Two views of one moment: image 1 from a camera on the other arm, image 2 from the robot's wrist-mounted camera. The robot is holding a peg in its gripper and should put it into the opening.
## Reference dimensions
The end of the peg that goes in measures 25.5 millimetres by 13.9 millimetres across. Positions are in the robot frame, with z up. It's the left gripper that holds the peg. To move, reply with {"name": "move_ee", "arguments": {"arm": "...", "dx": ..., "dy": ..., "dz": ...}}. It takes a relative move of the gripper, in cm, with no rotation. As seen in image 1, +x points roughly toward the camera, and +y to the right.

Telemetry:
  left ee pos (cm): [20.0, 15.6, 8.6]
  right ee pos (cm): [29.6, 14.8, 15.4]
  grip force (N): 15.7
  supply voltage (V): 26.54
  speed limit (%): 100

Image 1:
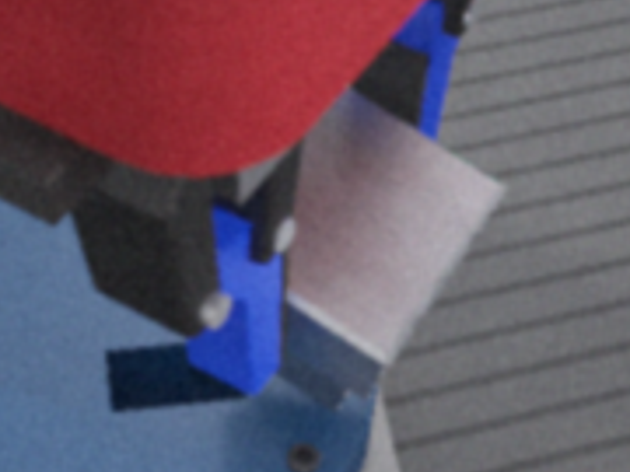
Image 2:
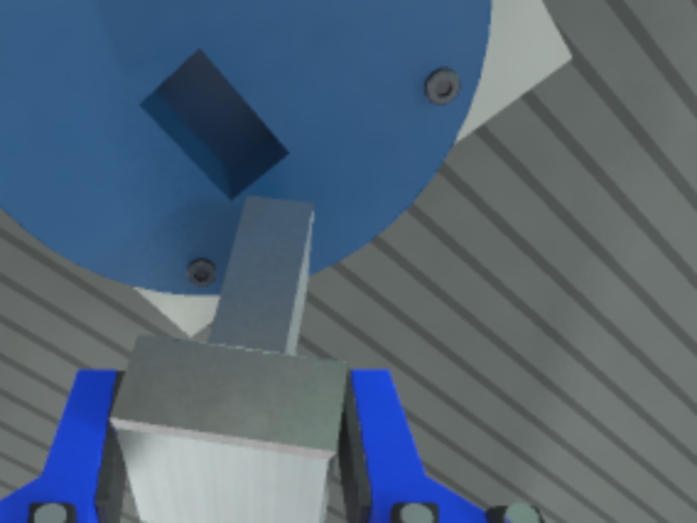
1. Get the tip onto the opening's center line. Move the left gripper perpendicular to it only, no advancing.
{"name": "move_ee", "arguments": {"arm": "left", "dx": -0.1, "dy": -2.6, "dz": 0.0}}
